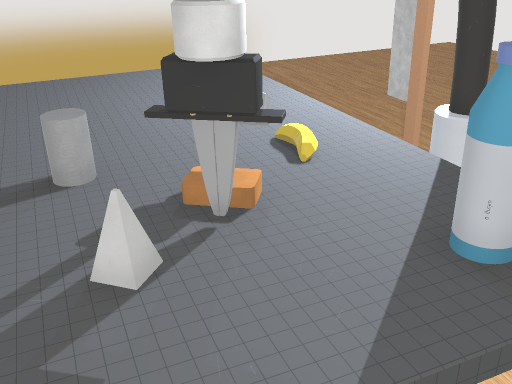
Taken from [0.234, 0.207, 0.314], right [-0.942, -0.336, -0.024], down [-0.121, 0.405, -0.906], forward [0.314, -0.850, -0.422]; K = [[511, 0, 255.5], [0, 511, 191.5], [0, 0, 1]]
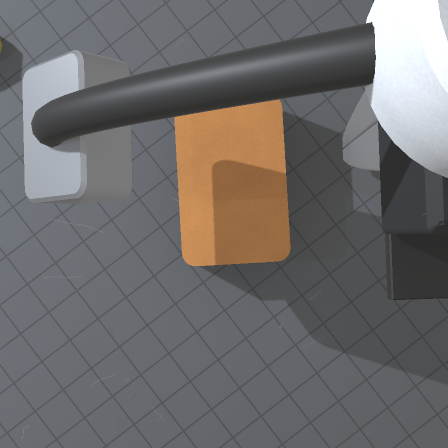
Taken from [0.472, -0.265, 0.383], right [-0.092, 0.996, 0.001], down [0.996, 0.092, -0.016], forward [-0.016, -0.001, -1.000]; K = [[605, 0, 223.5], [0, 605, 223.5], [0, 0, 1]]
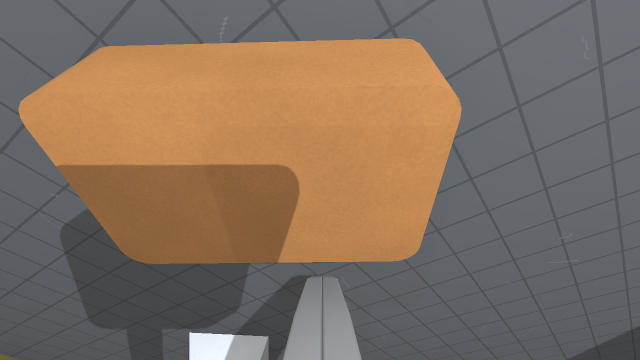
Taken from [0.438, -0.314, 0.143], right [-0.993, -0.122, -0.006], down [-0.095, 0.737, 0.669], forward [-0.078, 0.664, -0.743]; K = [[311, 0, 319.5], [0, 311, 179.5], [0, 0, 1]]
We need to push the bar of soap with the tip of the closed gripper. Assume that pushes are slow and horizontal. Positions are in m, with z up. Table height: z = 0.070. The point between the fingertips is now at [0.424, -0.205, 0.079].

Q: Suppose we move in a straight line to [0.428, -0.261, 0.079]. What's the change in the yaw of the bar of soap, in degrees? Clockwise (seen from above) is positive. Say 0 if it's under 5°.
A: -19
